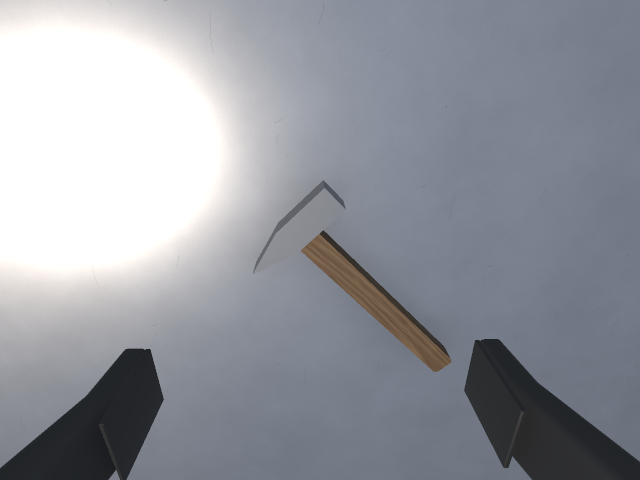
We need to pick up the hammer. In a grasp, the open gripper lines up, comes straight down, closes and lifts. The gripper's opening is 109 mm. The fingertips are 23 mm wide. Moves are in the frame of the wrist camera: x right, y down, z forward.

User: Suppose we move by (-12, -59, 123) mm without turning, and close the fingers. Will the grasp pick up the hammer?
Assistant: Yes

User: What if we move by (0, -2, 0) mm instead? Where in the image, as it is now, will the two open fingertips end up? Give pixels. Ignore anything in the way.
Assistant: (158, 368) and (468, 359)

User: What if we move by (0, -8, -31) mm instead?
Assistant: (100, 390) and (520, 377)

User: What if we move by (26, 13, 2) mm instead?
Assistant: (233, 409) and (538, 399)
